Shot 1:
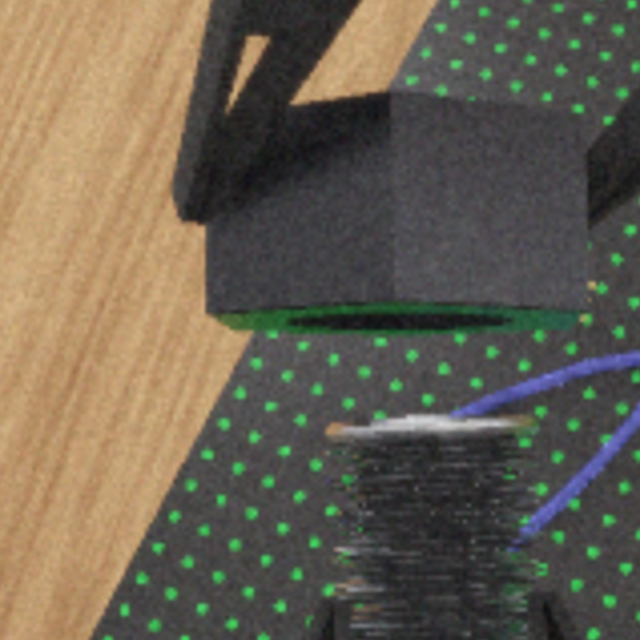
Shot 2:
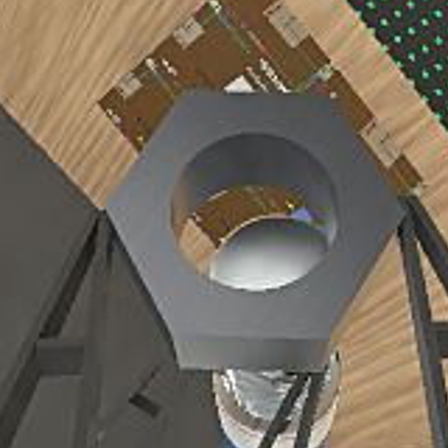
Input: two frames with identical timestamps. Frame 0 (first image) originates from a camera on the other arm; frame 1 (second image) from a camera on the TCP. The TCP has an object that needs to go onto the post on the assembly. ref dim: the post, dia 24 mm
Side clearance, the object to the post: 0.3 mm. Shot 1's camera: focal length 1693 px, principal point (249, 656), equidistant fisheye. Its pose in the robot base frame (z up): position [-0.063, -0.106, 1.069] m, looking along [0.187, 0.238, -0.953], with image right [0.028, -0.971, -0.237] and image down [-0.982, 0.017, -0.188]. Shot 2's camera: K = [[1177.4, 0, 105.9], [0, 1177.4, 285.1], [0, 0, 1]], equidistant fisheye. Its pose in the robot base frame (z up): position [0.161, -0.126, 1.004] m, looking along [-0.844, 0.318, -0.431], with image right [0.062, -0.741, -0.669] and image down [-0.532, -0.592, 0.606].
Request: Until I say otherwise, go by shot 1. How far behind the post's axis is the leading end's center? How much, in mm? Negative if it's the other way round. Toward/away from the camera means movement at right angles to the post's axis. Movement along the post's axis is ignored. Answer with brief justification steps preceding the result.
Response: Shot 1: leading end at (399, 321), post at (432, 420)
Shot 2: leading end at (254, 255), post at (277, 275)
Let g be the gap along the axis, d the offset away from shot 1's camera, and s the offset to the right in shot 1
s ≈ -3.0 mm
In shot 1 it looks 10.6 mm out along the axis: 1.0 g - 0.03 d = 10.6
In shot 2 it looks 3.2 mm out along the axis: 0.34 g + 0.81 d - 0.48 s = 3.2
Solving: g = 10.5 mm, d = -2.2 mm
So: -2.2
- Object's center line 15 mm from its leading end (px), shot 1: (397, 183)
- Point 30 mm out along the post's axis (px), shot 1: (419, 146)
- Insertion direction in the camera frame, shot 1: [0.04, 0.99, 0.10]
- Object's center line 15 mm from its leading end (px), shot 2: (254, 222)
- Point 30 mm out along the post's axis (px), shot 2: (277, 205)
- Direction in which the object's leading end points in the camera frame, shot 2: [0.12, 0.31, 0.95]
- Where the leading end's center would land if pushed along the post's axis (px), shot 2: (255, 277)
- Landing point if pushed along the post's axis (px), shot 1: (403, 420)
